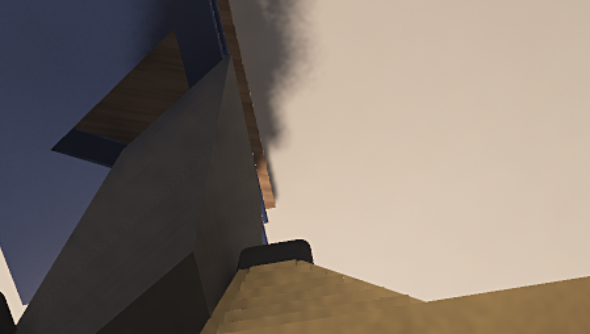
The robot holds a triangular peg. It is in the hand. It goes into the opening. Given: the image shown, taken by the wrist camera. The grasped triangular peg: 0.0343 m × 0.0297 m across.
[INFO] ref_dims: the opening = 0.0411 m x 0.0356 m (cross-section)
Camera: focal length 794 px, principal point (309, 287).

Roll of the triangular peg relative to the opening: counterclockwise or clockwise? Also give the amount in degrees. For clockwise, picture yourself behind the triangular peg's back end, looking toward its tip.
Clockwise, 1°
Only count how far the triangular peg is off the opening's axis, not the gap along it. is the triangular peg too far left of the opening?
no
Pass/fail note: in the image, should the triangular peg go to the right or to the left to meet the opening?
To the left
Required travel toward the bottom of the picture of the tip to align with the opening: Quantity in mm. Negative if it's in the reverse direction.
-1
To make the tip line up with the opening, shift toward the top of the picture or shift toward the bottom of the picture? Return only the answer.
Up
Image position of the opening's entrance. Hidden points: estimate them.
(147, 128)
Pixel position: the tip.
(205, 134)
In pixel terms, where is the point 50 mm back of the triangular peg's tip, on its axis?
(189, 198)
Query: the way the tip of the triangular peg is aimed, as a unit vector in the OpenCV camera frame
[-0.07, -0.40, 0.91]
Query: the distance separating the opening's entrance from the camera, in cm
19.4 cm
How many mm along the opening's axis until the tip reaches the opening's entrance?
Hard to tell when looking along the axis: roughly 0 to 9 mm. A side view would help.
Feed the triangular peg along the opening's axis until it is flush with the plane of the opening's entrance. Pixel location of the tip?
(205, 132)
